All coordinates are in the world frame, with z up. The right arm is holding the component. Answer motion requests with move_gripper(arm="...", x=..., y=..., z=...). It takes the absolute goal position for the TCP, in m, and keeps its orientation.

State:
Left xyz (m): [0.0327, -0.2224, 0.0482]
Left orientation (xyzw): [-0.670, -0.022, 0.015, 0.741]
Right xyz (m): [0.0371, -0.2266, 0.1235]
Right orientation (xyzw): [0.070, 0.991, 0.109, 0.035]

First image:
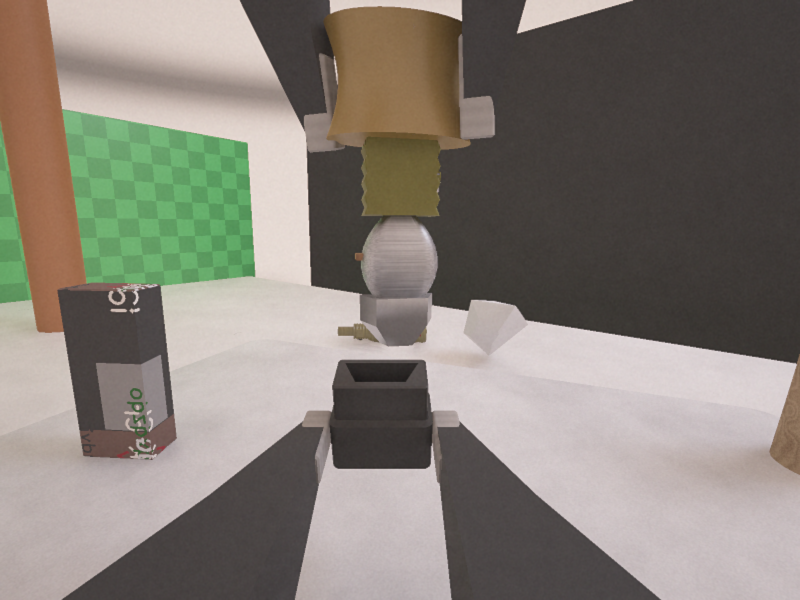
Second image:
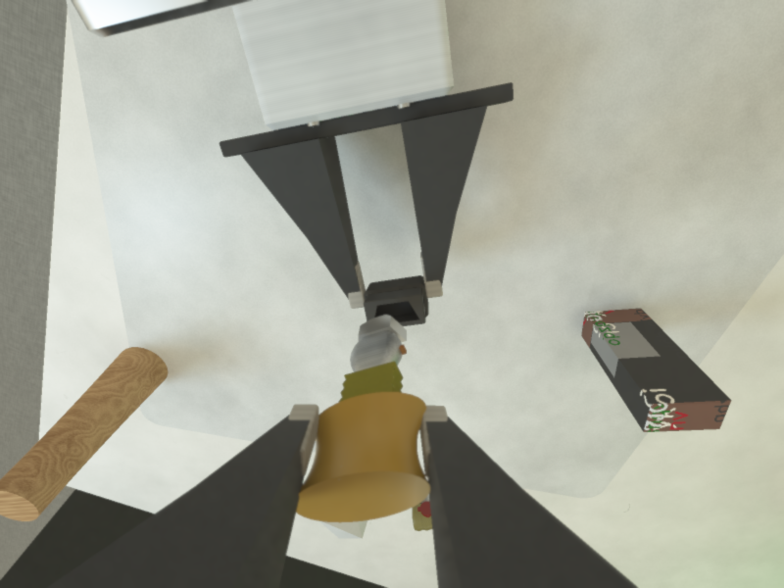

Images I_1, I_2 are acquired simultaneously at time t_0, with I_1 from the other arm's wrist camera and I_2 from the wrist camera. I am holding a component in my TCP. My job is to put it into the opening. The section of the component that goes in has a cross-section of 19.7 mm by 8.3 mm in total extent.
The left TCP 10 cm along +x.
move_gripper(arm="left", x=0.1327, y=-0.2224, z=0.0482)
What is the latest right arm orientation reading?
[0.070, 0.991, 0.109, 0.035]
